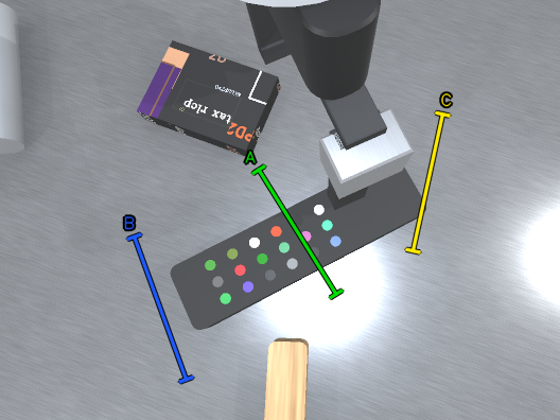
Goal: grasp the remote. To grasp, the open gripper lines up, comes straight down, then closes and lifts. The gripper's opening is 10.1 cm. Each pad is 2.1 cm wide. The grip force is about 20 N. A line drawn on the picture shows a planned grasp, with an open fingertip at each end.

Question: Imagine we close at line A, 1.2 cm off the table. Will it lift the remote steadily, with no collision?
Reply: Yes.
